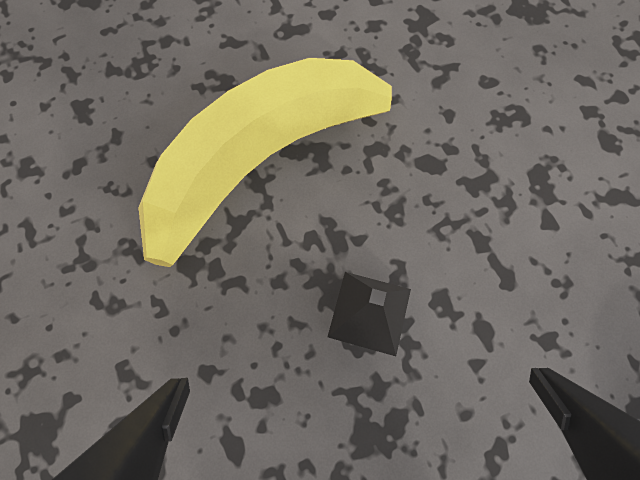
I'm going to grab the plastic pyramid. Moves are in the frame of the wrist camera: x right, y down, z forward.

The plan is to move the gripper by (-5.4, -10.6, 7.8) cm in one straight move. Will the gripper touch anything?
Yes.

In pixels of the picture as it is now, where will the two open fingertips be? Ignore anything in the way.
(114, 86) and (325, 80)

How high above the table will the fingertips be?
2.1 cm
